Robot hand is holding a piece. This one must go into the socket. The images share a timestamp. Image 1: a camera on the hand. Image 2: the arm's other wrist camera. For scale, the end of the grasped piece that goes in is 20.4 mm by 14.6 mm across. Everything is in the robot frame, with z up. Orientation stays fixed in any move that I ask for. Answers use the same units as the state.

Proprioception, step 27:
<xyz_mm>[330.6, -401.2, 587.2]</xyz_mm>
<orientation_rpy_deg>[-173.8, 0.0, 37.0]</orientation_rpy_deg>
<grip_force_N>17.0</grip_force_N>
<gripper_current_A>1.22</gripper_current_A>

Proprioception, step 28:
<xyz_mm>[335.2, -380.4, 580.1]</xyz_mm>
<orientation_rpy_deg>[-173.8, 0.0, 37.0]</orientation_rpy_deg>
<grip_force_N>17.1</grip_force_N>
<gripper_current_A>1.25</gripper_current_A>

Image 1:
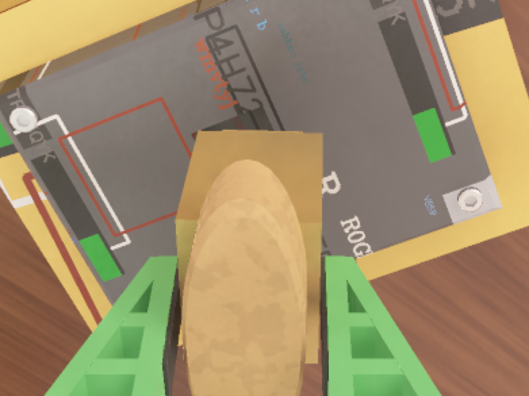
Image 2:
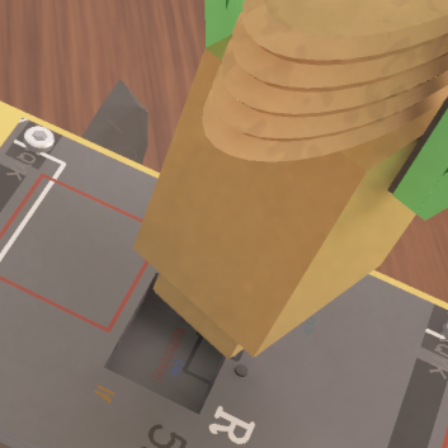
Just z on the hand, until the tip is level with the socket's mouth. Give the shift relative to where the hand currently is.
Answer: [0.0, 0.0, -12.8]
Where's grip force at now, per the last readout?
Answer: 17.1 N
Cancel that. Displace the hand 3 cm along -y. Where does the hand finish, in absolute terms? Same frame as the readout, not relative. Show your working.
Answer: Now at [335.2, -380.4, 580.1]
Move by [0.0, -30.0, 0.0]
x: 335.2 + 0.0 = 335.2
y: -380.4 - 30.0 = -410.4
z: 580.1 + 0.0 = 580.1
Answer: [335.2, -410.4, 580.1]
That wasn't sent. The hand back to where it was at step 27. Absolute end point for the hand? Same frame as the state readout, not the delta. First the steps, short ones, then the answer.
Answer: Now at [335.2, -380.4, 580.1]
Move by [-4.6, -20.8, 7.1]
x: 335.2 - 4.6 = 330.6
y: -380.4 - 20.8 = -401.2
z: 580.1 + 7.1 = 587.2
Answer: [330.6, -401.2, 587.2]
